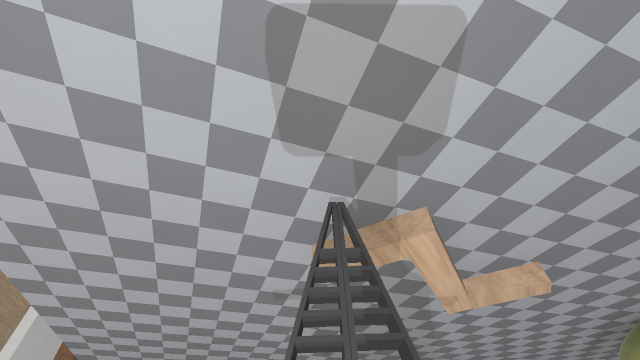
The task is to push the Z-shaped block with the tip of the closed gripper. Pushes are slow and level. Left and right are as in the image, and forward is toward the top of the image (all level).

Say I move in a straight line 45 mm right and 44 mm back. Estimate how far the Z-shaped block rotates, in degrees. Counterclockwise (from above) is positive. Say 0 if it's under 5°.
0

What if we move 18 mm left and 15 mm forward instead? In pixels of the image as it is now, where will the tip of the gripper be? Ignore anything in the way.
[295, 185]

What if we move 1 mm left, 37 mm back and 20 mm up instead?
[333, 282]
